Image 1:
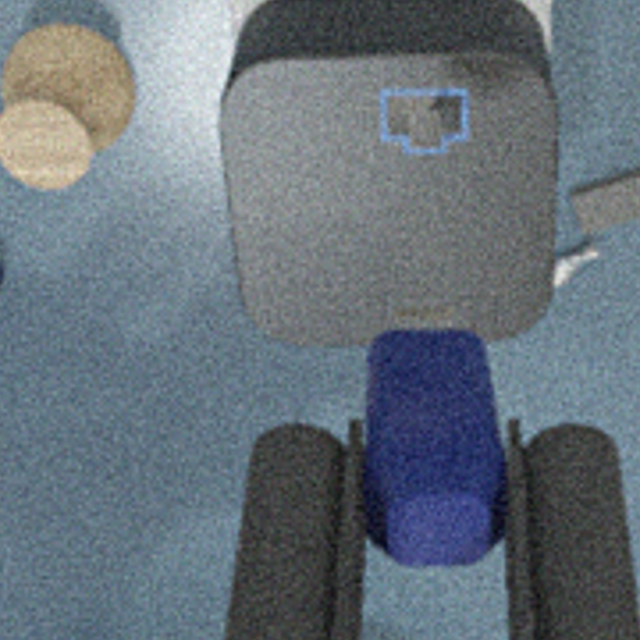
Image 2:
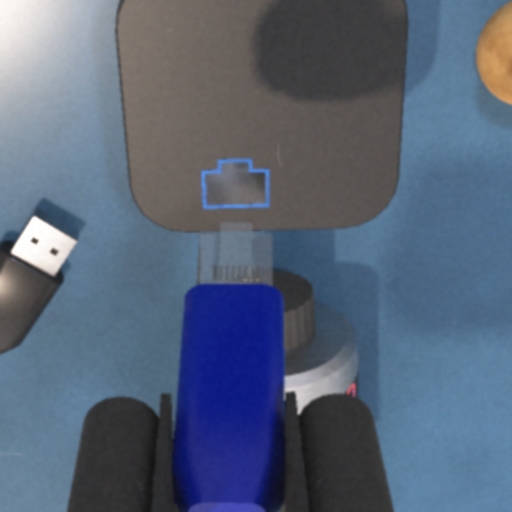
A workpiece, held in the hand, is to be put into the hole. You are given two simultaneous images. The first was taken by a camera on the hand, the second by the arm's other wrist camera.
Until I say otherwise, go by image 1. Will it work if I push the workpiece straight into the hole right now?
No. Tilt the workpiece's rear end 11.1° away from the camera, pivoting on its tip. Move the workpiece 0.0111 m toward the camera. Then push it straight in.
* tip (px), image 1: (424, 329)
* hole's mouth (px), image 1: (424, 115)
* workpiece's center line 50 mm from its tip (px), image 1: (436, 507)
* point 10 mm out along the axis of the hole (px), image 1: (424, 143)
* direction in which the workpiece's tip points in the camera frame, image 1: [-0.05, -0.46, 0.89]
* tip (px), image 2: (236, 248)
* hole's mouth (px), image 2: (235, 188)
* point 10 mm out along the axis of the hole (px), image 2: (235, 212)
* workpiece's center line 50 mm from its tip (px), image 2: (228, 493)
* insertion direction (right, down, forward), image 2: [0.00, -0.60, 0.80]
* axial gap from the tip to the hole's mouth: 0.0442 m
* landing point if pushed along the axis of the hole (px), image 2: (236, 135)
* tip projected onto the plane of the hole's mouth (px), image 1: (424, 181)

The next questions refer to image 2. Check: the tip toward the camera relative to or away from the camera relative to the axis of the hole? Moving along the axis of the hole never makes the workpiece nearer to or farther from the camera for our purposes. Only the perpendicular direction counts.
toward

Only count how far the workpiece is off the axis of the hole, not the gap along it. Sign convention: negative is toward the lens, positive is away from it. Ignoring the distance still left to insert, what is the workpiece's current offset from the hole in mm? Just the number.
-11.1
